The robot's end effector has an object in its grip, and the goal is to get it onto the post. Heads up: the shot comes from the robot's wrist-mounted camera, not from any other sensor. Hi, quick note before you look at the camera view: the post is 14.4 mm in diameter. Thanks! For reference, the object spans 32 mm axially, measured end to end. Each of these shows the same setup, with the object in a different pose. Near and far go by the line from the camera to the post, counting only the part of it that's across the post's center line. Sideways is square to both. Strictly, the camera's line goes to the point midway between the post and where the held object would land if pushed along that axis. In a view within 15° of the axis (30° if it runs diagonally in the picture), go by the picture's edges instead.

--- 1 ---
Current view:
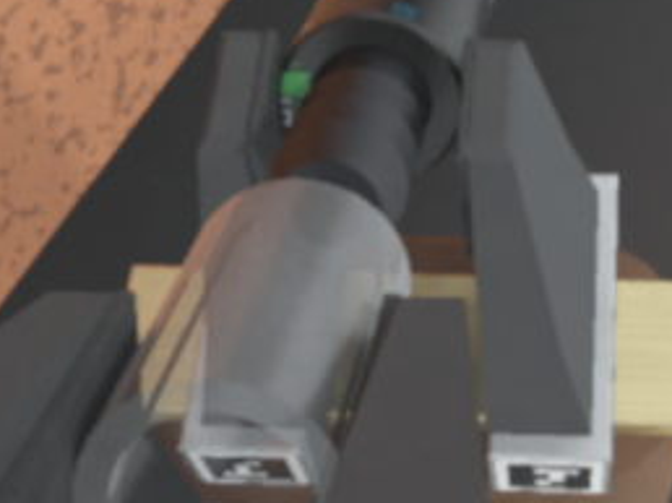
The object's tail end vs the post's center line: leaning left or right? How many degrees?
0°

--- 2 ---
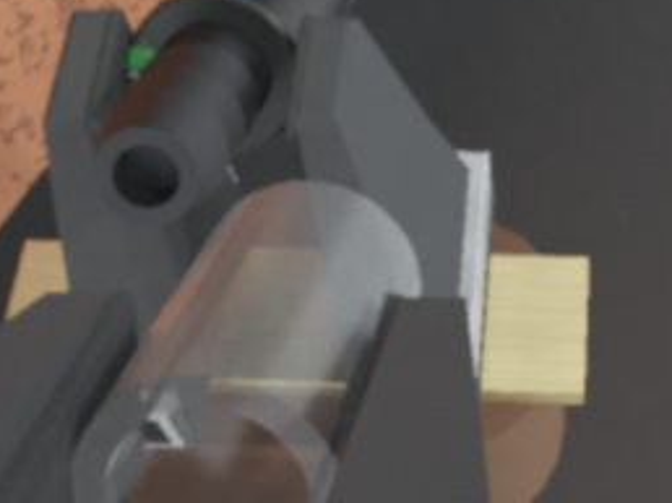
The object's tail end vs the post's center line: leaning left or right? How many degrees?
3° left
